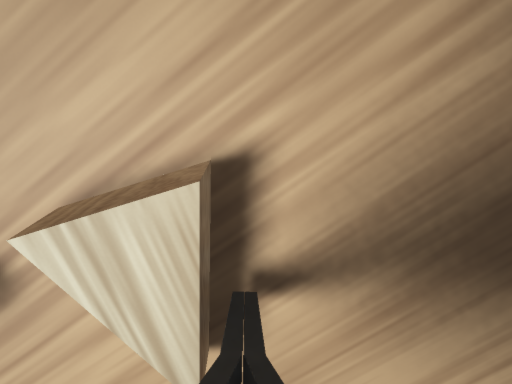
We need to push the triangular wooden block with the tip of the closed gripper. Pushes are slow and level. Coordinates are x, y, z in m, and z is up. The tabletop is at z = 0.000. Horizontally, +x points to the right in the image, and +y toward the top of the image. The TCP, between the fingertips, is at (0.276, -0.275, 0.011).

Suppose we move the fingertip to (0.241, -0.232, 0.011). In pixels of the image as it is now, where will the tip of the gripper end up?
(134, 196)

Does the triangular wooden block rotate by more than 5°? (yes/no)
yes

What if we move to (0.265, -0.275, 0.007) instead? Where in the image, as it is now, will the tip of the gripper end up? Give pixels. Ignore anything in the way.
(215, 297)
